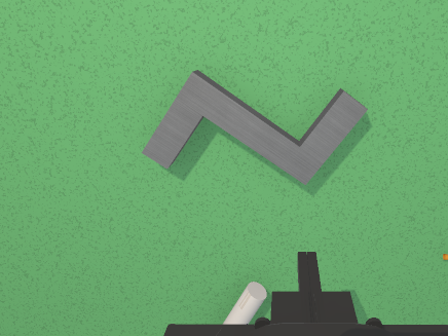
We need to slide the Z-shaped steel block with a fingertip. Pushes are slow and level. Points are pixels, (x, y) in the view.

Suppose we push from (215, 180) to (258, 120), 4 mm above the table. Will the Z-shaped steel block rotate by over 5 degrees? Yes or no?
No
